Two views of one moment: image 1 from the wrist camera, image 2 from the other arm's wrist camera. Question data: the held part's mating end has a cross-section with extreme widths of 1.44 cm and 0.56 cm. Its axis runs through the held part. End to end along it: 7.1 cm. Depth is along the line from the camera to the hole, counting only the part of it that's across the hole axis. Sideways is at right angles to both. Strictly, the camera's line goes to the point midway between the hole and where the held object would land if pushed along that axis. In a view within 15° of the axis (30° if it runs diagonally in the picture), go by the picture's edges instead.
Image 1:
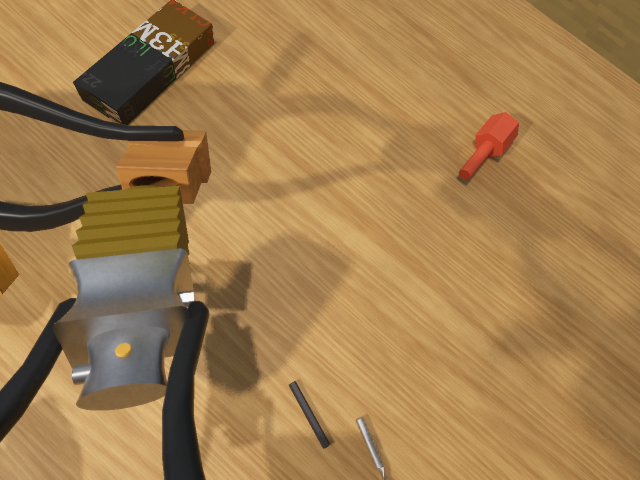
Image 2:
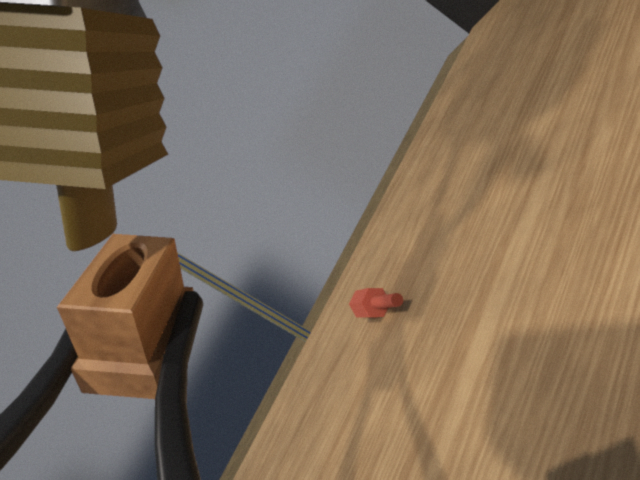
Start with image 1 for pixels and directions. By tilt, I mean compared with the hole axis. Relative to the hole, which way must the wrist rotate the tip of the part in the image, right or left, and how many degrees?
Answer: Right, 12 degrees

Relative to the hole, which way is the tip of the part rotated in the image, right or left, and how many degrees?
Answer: Left, 12 degrees

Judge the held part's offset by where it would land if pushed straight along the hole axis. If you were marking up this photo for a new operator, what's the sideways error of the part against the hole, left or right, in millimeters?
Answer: Left, 2.3 mm

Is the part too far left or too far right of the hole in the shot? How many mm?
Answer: Left, 2.3 mm

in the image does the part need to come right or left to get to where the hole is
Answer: right

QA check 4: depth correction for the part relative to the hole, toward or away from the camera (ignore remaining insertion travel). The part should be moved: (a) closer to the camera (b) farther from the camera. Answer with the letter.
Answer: b
